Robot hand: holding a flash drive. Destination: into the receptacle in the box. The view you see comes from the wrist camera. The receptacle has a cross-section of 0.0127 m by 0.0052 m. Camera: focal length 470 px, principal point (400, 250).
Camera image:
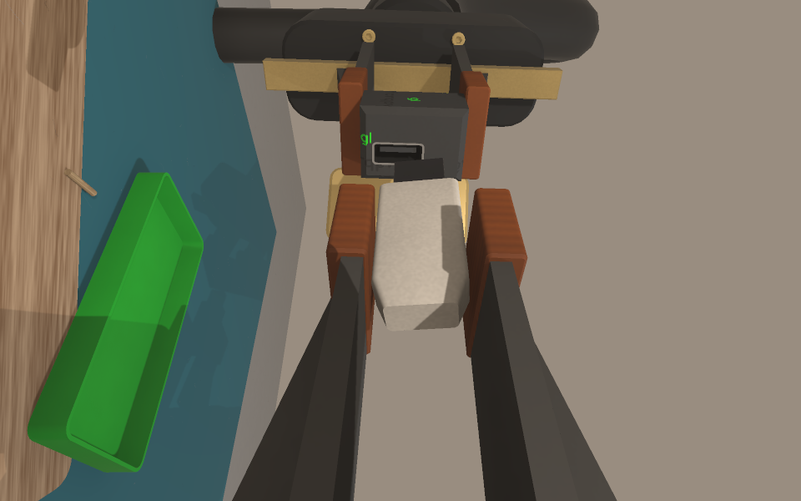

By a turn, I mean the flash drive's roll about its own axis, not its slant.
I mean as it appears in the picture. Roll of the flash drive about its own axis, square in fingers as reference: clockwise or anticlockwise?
Anticlockwise
